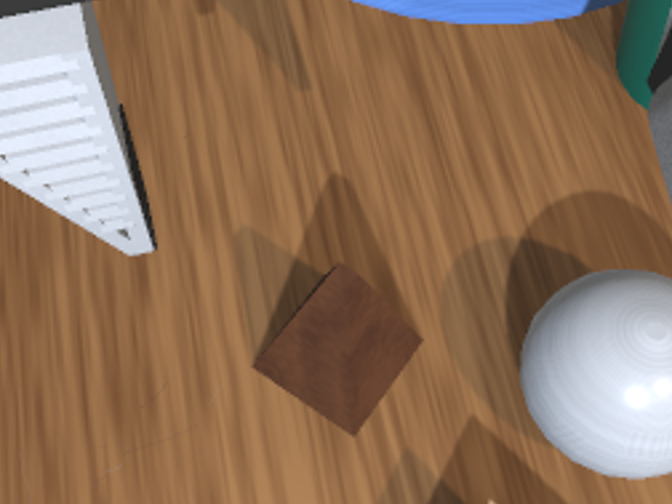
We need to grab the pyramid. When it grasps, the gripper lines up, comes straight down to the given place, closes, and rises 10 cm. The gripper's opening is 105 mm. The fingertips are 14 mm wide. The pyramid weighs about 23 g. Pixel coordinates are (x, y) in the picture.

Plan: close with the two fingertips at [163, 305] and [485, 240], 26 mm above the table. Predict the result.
It slips out as the fingers close.
